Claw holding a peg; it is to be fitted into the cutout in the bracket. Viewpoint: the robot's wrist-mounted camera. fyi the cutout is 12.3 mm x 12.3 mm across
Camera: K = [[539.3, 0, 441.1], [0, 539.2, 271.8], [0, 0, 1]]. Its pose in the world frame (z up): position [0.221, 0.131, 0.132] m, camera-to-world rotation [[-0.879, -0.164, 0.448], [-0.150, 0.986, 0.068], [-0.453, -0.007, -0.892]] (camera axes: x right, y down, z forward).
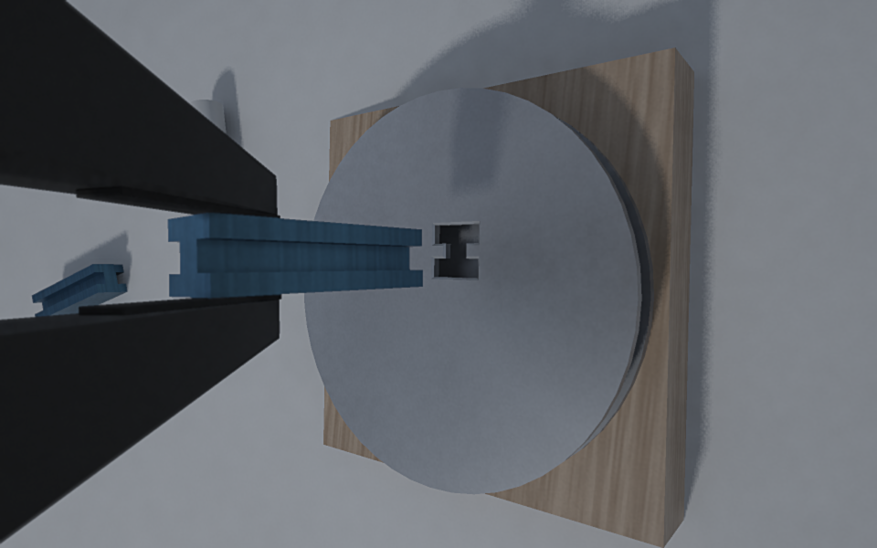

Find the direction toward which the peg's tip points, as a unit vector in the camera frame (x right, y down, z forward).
[0.61, -0.01, 0.79]
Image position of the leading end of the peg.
[401, 258]
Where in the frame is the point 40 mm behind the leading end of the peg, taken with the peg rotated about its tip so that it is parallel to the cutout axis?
[217, 250]
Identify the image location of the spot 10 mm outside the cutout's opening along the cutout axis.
[428, 248]
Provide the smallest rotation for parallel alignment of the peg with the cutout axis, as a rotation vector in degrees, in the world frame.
[2, -1, 0]
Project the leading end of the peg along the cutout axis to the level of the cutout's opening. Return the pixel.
[454, 261]
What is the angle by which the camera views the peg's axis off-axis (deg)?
42°
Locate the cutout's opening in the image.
[454, 250]
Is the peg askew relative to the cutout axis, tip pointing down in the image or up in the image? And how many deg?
Up, 1°
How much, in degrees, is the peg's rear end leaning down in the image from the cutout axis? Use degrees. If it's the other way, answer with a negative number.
1
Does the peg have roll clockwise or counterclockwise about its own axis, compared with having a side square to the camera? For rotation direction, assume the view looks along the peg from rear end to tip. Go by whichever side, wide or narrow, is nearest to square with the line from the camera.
Counterclockwise
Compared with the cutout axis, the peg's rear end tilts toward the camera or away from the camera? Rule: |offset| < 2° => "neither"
neither
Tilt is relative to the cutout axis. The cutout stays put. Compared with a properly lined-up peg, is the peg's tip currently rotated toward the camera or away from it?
The tip is rotated 2° toward the camera.
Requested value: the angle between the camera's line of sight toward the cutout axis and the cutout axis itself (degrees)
35°
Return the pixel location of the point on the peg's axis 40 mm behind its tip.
[213, 257]
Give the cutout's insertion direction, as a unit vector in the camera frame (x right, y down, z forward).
[0.59, 0.01, 0.81]
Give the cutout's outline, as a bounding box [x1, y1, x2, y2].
[432, 223, 477, 278]
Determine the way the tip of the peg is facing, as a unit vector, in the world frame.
[-0.18, -0.05, -0.98]
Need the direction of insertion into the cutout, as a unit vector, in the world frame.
[-0.16, -0.02, -0.99]
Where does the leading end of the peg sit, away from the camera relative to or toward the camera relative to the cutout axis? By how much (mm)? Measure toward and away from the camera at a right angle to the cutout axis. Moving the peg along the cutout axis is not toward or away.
Toward, 0.2 mm
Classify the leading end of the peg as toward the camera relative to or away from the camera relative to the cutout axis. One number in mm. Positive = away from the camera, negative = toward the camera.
-0.2
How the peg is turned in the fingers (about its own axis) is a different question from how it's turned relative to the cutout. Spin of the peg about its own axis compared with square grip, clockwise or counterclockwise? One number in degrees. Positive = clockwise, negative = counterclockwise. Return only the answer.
0
